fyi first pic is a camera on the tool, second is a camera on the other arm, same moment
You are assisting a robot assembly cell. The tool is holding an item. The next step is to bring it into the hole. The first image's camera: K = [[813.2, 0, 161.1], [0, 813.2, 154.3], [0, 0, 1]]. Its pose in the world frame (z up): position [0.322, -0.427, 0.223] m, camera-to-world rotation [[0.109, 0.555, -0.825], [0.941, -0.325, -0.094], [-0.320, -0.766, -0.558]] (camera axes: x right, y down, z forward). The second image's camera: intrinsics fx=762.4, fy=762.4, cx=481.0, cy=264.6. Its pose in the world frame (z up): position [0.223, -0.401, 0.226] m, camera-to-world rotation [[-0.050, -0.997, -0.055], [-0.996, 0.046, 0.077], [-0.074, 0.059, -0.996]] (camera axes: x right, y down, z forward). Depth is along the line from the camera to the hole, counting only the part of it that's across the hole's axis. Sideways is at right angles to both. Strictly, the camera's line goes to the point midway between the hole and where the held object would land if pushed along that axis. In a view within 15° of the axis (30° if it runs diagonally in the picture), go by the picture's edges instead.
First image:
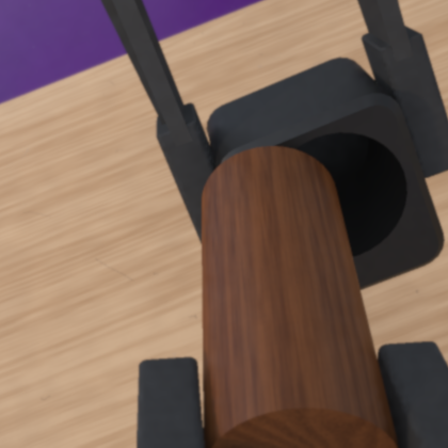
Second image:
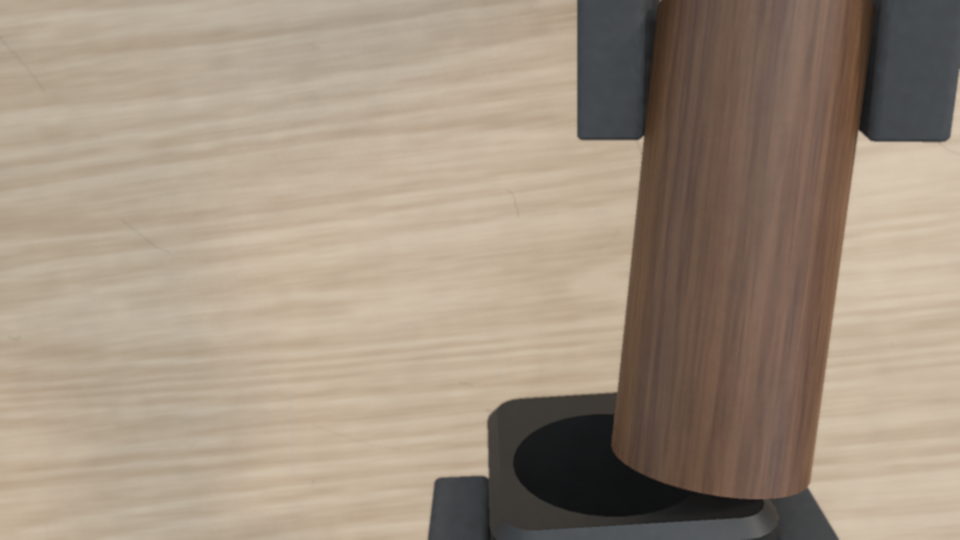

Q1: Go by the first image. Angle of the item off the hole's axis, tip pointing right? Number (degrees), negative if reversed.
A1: 9
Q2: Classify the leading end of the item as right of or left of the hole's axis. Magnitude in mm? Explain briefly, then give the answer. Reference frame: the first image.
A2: Tip at (268, 202), hole at (337, 198)
Gap along the axis ≈ 3.4 mm
Pushed straight in, it lands at (266, 196)
Its miss has a component of 63.5 px left
Scale that way ≈ 4.58 px/mm
Offset = 63.5 / 4.58 = 13.9 mm
Answer: 13.9 mm left
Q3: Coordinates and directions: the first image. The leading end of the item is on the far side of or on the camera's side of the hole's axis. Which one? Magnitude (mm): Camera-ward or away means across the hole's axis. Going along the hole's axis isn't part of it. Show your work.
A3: The first image: tip at (268, 202), hole at (337, 198)
The second image: tip at (707, 458), hole at (607, 459)
Let g be the gap along the axis, d the offset away from the first image's camera, and s the offset to the right in the first image
s ≈ -13.9 mm
In the first image it looks -6.2 mm out along the axis: 0.46 g + 0.88 d + 0.07 s = -6.2
In the second image it looks 0.5 mm out along the axis: 0.85 g + 0.51 d - 0.1 s = 0.5
Solving: g = 3.7 mm, d = -7.9 mm
Answer: 7.9 mm to the camera's side
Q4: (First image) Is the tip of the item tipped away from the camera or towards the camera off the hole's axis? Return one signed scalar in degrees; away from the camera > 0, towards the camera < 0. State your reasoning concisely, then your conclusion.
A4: Tip at (268, 202)
50 mm back along its center line: (291, 384)
If it were straight, that would be at (317, 332)
The difference has a component of 43.2 px away from the camera
At about 5.2 px/mm, that's 43.2 / 5.2 = 8.3 mm
Its tail end leans asin(8.3 / 50) = 10° that way, so its tip points towards the camera
Answer: -10
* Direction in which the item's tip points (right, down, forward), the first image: [0.04, -0.55, 0.83]
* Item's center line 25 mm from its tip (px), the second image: (727, 296)
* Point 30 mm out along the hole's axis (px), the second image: (603, 285)
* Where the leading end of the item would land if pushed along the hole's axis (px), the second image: (707, 477)
